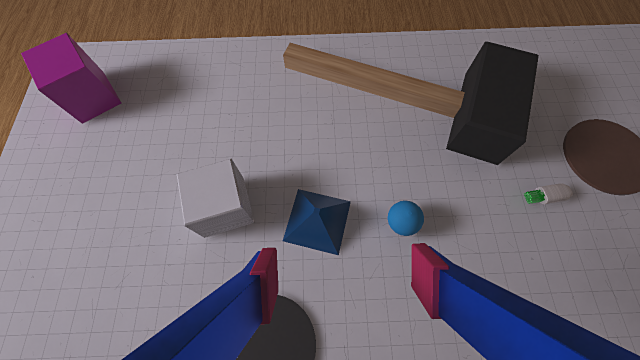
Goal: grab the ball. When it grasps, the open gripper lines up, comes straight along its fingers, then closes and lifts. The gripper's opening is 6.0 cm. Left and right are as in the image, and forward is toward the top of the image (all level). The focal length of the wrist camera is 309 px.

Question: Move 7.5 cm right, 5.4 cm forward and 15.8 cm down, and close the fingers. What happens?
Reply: It's held firmly, and lifts cleanly.

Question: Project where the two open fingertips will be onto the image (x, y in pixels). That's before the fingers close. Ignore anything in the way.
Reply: (378, 231) and (439, 229)
